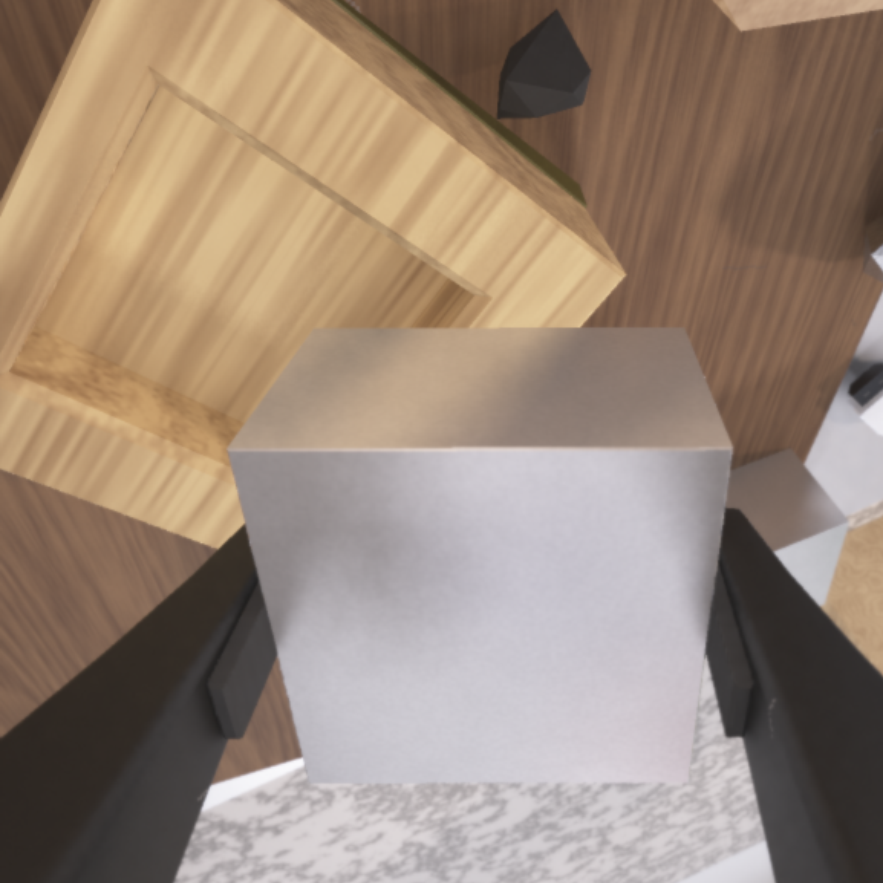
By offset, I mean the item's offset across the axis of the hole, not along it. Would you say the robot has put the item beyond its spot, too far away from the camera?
Yes
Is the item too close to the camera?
No.
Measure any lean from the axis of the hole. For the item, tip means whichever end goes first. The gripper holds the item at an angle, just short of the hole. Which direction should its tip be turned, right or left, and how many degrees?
Left, 12 degrees
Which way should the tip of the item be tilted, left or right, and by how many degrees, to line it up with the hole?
Left, 12 degrees
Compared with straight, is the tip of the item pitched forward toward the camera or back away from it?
The tip is pitched back away from the camera.
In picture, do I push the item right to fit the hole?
No
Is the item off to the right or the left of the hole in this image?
The right
